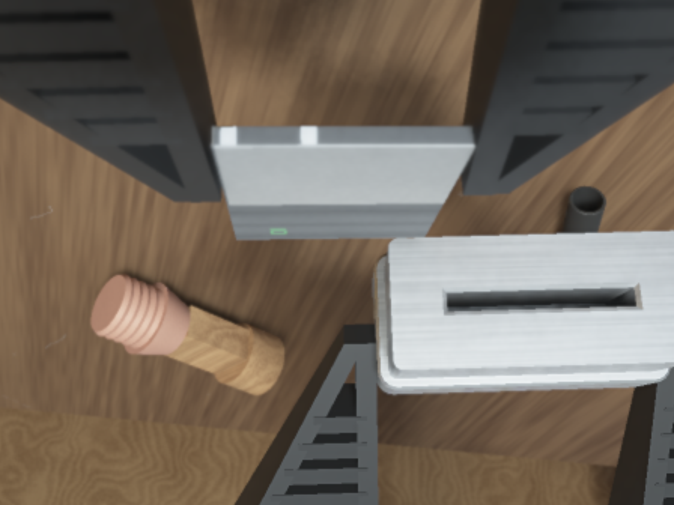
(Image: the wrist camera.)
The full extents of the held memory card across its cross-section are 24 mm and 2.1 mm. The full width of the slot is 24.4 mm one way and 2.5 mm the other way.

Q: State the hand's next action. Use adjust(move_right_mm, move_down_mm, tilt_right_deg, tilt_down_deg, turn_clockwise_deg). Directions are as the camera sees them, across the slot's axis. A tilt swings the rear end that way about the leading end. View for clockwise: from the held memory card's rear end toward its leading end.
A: adjust(27.1, 8.2, -3, 1, 0)
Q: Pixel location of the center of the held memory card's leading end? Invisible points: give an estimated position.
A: (331, 231)
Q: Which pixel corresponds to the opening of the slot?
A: (542, 298)
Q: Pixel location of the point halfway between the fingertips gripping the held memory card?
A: (341, 178)
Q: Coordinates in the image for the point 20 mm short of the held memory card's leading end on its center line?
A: (338, 179)
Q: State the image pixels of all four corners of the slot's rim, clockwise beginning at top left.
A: (446, 291), (635, 286), (638, 305), (447, 310)
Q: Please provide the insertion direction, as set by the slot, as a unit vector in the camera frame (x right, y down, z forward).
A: [-0.01, 0.31, 0.95]
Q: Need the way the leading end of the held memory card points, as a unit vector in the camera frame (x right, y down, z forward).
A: [-0.07, 0.32, 0.94]
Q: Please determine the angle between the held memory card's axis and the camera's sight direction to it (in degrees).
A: 16°
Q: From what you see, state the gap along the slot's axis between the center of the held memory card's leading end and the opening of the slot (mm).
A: 3 mm
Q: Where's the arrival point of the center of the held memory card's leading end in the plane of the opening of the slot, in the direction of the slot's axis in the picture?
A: (331, 236)
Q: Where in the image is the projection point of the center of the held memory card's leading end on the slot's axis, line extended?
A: (546, 295)
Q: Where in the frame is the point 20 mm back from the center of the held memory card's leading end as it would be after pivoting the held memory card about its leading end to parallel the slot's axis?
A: (327, 182)
